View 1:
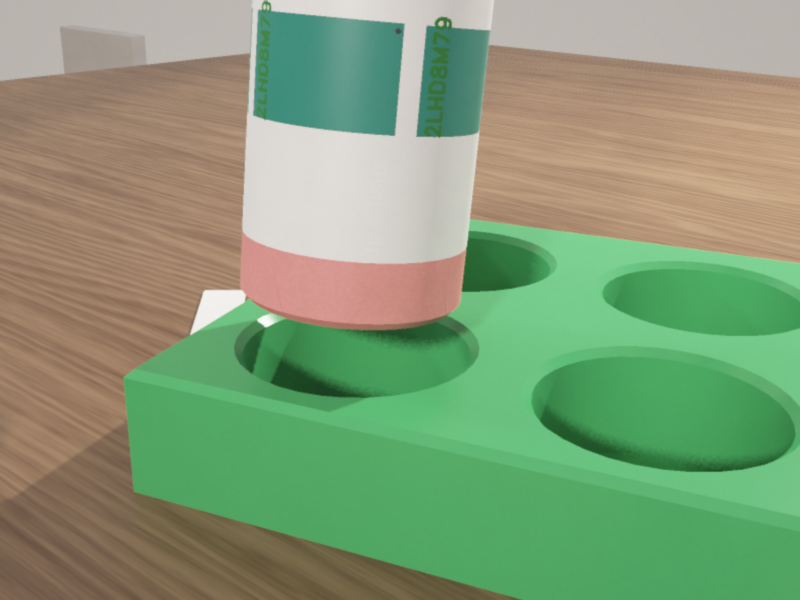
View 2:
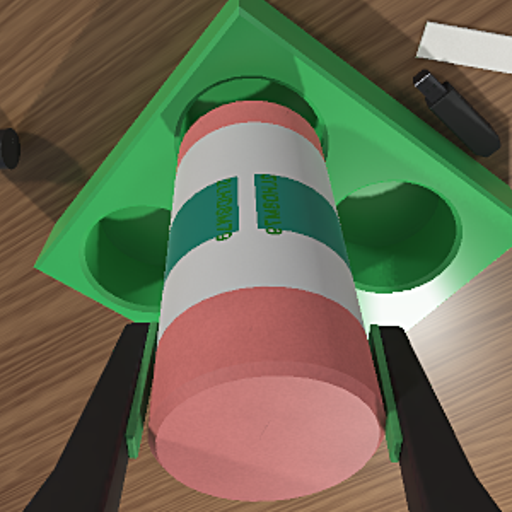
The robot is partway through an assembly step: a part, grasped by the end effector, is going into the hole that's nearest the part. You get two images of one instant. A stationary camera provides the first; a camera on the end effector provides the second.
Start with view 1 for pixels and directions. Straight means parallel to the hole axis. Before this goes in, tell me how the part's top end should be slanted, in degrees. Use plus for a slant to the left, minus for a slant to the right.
+4°
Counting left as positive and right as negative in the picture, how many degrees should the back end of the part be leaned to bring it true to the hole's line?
4°
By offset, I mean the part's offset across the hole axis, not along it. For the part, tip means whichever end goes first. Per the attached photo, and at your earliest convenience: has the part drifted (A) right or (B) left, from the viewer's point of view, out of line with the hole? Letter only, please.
B
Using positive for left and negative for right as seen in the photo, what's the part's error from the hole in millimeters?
+1.8 mm
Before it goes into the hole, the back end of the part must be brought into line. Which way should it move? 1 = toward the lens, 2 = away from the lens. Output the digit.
1
